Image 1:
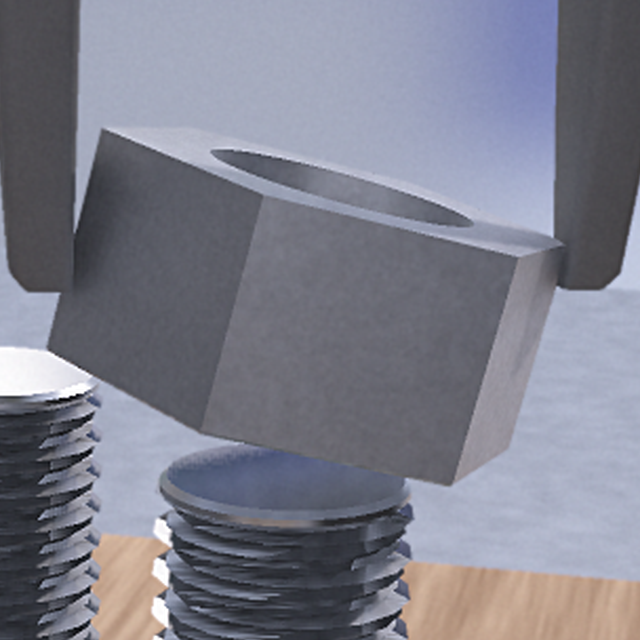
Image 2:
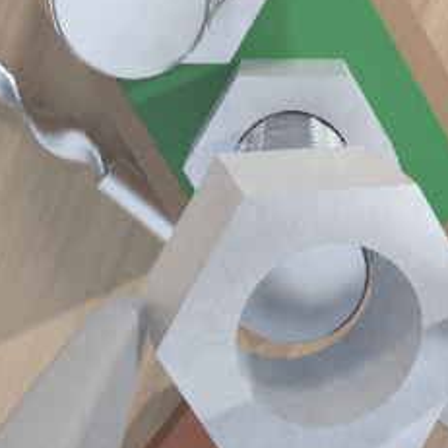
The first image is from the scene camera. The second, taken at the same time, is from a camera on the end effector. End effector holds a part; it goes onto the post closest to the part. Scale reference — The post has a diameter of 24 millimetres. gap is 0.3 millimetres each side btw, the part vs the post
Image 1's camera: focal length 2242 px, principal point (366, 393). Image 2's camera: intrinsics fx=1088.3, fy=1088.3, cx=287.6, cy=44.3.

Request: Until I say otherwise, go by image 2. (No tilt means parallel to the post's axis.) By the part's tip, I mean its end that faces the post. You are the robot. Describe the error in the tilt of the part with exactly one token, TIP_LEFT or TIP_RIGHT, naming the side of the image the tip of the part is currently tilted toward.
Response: TIP_LEFT
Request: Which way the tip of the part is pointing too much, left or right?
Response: It points too much to the left.
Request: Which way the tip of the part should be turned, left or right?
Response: It should be turned to the right.
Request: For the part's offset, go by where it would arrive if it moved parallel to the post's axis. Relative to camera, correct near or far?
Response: Far
